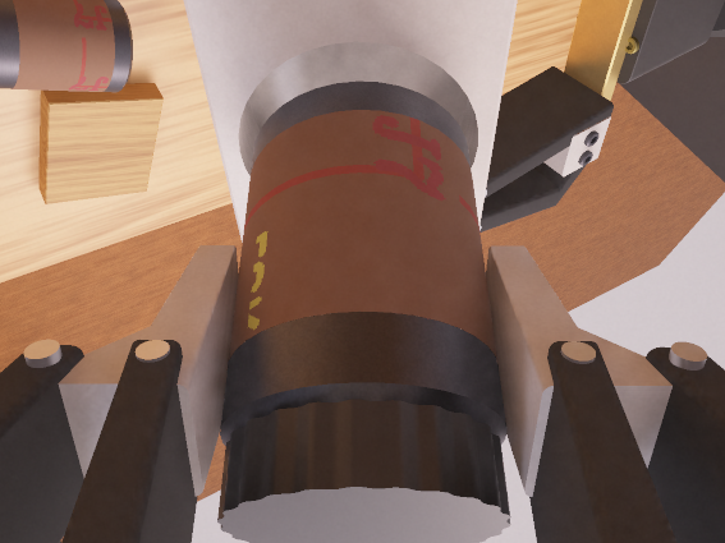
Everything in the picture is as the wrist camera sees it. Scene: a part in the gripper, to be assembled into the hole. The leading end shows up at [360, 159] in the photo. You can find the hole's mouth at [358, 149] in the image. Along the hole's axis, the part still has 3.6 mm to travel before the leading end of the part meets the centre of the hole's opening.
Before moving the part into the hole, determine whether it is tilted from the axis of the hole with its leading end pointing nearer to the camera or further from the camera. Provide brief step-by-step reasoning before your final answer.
Leading end at [360, 159]
50 mm back along its center line: [362, 360]
If it were straight, that would be at [361, 346]
The difference has a component of 15.3 px further from the camera
At about 3.02 px/mm, that's 15.3 / 3.02 = 5.1 mm
Its back end leans asin(5.1 / 50) = 6° that way, so its leading end points nearer to the camera
=> nearer
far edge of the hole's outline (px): [359, 230]
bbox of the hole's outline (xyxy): [238, 42, 478, 230]
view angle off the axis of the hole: 40°
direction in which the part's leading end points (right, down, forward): [0.00, -0.82, 0.57]
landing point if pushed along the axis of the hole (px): [360, 149]
